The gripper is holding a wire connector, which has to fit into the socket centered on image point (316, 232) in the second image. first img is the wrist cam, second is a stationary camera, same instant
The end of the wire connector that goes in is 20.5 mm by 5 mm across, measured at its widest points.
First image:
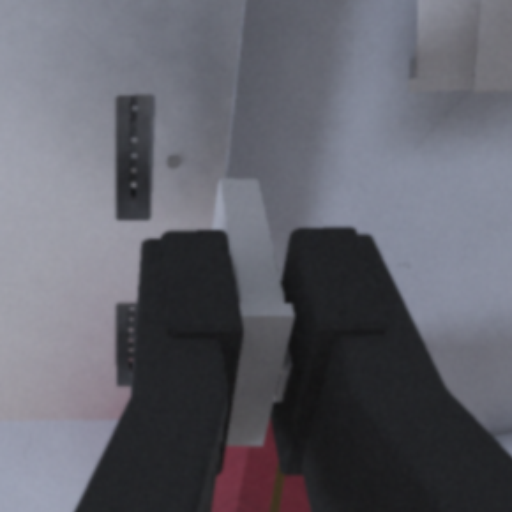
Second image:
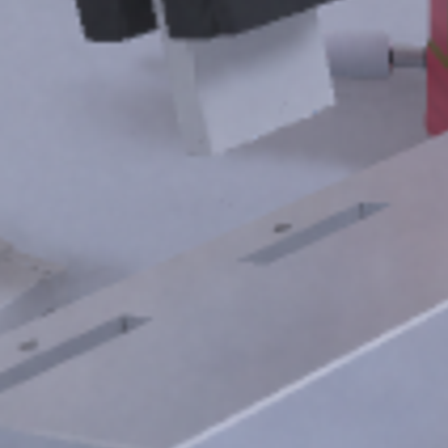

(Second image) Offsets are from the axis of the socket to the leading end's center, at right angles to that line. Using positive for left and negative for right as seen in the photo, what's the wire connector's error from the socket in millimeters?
+4 mm
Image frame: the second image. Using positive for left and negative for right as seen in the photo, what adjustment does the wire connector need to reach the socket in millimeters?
-4 mm
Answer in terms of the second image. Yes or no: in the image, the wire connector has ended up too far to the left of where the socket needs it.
Yes
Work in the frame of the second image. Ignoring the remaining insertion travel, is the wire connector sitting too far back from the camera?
Yes.
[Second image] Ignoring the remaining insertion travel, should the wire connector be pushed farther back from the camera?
No.
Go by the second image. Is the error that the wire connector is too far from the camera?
Yes
